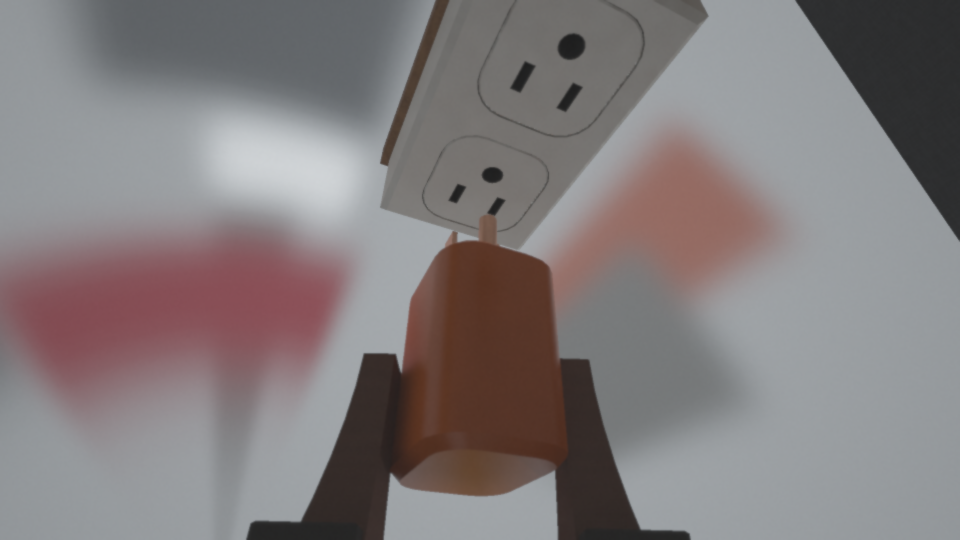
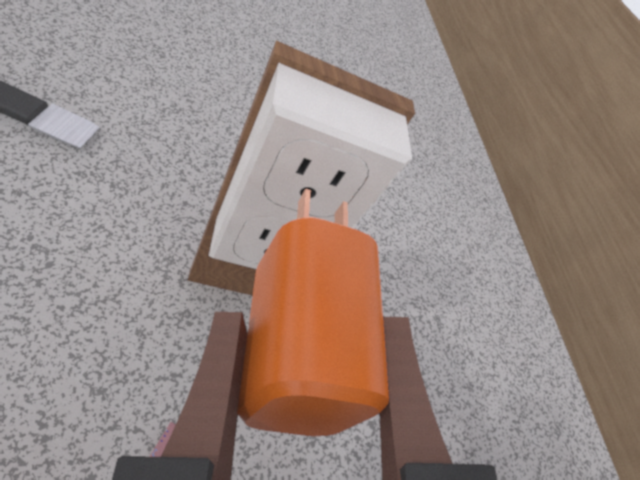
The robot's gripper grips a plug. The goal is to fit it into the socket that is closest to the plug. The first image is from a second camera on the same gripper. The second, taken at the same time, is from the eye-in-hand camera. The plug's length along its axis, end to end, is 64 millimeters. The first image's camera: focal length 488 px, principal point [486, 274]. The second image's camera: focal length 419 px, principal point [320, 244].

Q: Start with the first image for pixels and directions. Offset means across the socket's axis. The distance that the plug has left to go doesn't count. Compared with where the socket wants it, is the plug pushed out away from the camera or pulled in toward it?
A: Pushed out
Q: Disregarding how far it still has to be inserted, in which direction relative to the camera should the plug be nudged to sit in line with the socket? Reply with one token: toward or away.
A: toward
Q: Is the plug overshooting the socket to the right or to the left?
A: left
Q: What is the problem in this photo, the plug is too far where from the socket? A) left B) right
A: A
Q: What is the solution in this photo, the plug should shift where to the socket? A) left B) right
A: B
